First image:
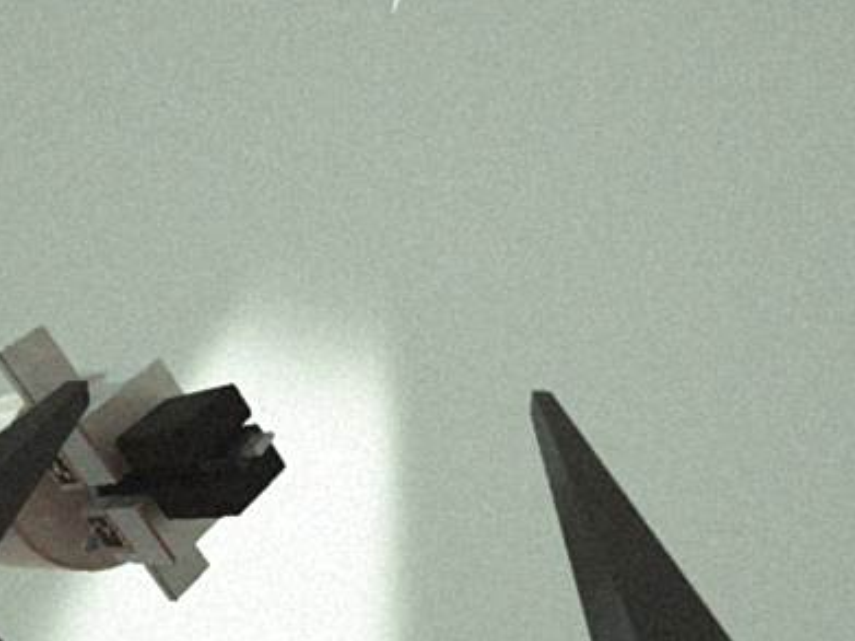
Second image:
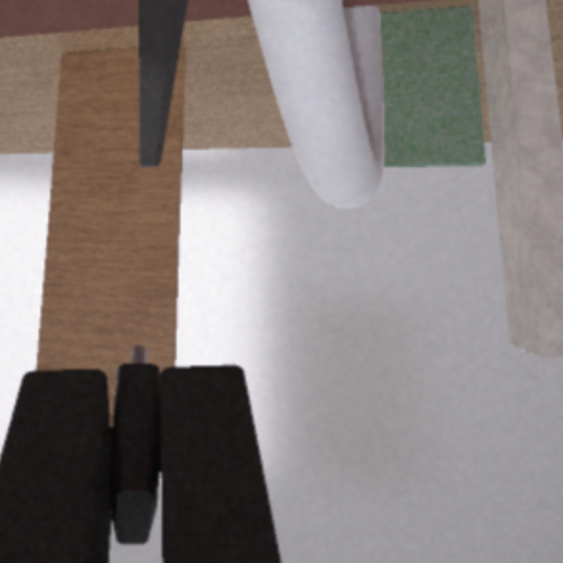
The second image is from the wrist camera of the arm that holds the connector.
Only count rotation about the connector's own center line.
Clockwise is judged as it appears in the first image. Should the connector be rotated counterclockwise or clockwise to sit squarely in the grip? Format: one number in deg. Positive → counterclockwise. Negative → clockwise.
-4

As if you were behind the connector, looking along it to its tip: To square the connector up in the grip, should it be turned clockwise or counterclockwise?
counterclockwise

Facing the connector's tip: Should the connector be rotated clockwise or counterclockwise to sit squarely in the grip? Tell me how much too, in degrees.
4° clockwise
